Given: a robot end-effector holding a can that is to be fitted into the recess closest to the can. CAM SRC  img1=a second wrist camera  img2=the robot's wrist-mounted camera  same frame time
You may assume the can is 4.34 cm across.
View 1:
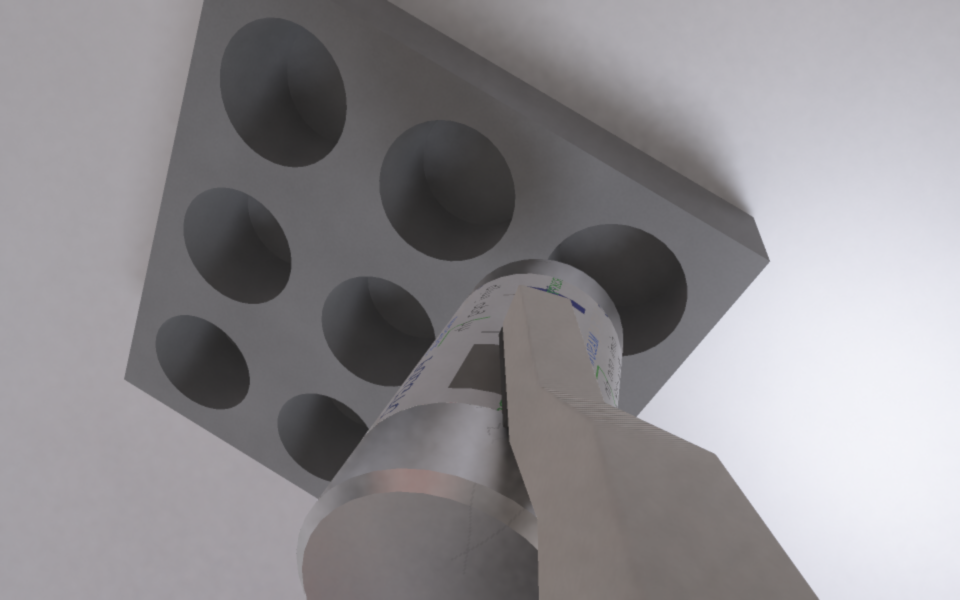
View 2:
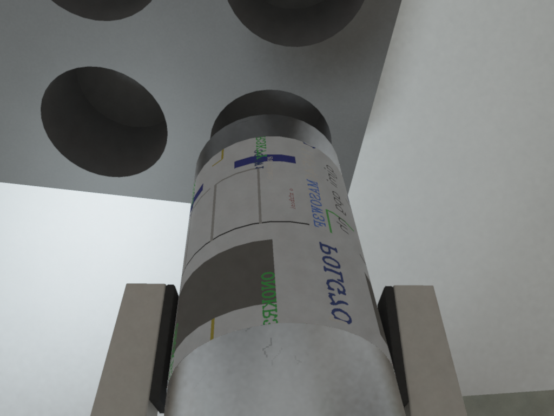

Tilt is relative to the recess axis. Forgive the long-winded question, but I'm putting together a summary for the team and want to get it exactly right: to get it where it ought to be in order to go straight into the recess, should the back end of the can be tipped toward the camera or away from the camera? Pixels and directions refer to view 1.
Away

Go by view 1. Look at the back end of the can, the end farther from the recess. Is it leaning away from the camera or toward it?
Toward it

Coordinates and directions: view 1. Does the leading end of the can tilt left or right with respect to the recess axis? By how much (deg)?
1 degree left

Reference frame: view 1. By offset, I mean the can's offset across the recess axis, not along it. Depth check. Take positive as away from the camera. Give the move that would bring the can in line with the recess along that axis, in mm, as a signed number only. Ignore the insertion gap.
+2.2
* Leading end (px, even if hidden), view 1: x=540, y=333
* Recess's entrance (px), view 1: x=611, y=293
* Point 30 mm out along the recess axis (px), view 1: x=601, y=335
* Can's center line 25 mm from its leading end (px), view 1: x=523, y=377
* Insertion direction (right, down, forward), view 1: [0.28, -0.42, 0.87]
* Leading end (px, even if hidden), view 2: x=267, y=175
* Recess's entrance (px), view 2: x=270, y=146
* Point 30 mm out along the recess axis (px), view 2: x=269, y=191
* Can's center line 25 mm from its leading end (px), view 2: x=271, y=229
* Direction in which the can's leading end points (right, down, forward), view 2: [-0.05, -0.63, 0.78]
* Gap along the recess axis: 43.6 mm
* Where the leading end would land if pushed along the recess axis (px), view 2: x=270, y=108
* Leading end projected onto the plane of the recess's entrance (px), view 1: x=565, y=273

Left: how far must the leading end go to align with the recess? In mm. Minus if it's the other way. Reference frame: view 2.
-0.7

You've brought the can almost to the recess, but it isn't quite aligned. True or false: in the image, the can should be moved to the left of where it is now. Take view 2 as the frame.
False
